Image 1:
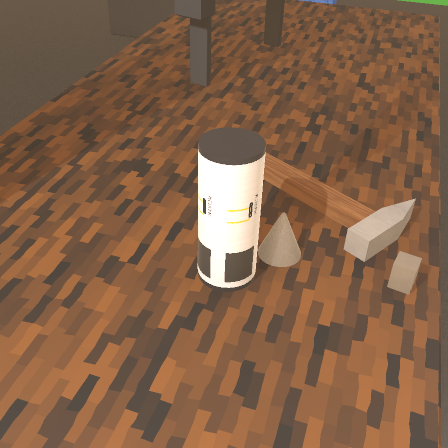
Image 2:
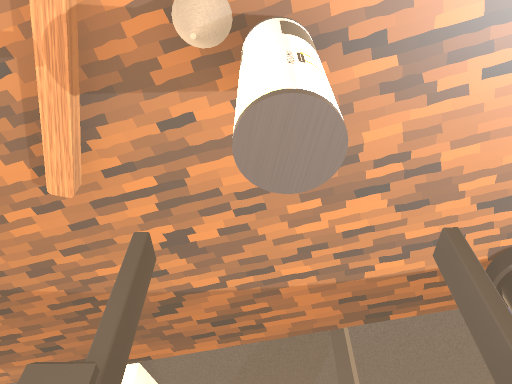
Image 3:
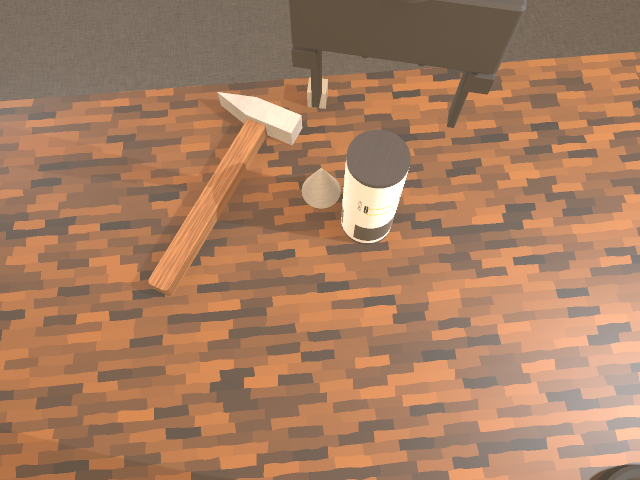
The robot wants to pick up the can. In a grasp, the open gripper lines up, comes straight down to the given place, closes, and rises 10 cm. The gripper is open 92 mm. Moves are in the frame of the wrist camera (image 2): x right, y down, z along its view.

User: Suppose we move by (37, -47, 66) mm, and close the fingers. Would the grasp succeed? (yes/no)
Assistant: no

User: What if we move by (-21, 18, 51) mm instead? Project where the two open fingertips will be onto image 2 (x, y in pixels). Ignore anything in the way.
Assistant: (136, 268) and (337, 266)

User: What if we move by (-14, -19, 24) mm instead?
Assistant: (133, 189) and (370, 185)

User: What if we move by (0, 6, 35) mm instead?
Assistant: (175, 247) and (396, 244)
